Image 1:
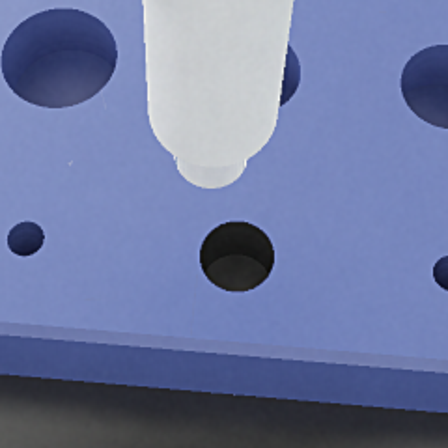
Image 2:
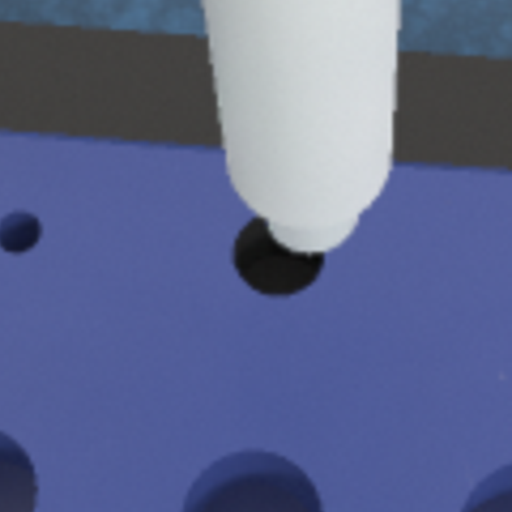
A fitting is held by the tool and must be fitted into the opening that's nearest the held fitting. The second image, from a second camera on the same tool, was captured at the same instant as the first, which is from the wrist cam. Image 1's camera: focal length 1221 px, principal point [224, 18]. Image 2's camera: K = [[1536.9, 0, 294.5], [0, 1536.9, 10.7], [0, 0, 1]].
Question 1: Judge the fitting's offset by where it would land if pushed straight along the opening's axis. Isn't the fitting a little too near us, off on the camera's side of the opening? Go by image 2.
Yes
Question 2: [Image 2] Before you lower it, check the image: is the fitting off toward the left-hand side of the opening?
No
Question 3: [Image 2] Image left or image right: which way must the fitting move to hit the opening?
Image left
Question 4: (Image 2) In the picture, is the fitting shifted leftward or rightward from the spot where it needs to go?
It's shifted rightward.
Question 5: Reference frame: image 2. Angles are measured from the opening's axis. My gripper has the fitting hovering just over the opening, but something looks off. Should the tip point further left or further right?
Further left.
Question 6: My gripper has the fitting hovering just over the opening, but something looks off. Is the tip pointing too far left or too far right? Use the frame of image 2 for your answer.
Too far right.
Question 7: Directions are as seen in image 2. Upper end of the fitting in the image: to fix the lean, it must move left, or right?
right
